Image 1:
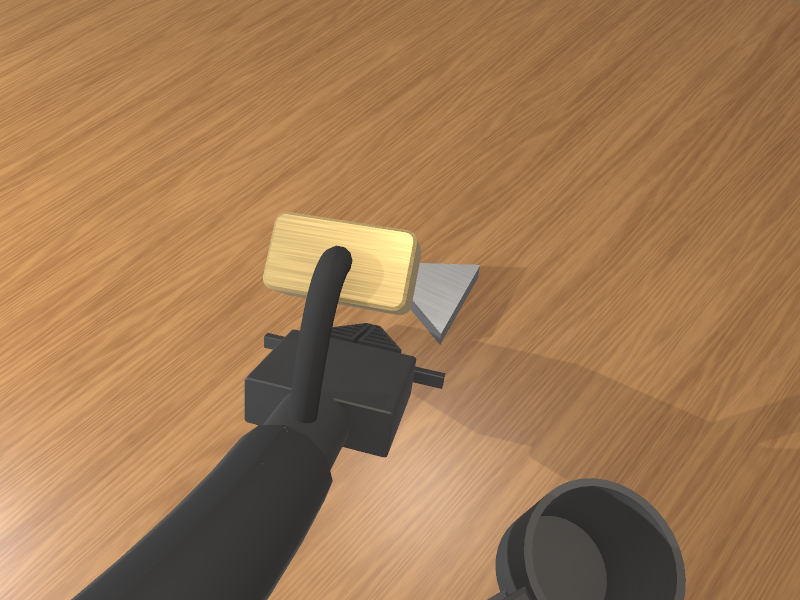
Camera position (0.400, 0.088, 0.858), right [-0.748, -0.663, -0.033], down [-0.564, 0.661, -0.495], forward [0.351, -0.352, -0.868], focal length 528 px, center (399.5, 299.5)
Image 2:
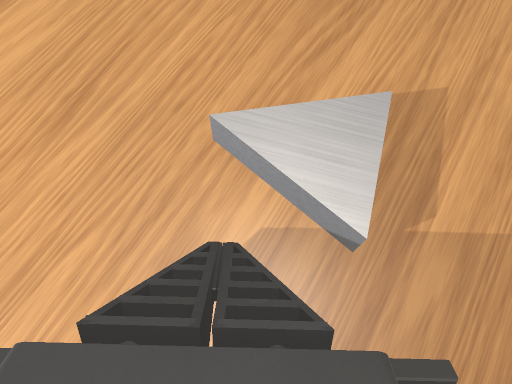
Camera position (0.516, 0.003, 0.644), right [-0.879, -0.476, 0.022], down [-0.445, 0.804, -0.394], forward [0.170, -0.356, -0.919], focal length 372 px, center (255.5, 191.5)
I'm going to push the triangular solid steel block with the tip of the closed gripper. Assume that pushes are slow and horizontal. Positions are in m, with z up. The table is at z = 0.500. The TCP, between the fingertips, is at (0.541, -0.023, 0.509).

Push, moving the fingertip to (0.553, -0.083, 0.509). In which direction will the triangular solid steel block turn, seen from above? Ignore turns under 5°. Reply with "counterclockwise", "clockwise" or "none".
clockwise

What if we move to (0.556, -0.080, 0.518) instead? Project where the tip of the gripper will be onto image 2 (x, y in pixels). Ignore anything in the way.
(260, 106)

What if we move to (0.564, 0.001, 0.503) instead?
(136, 279)
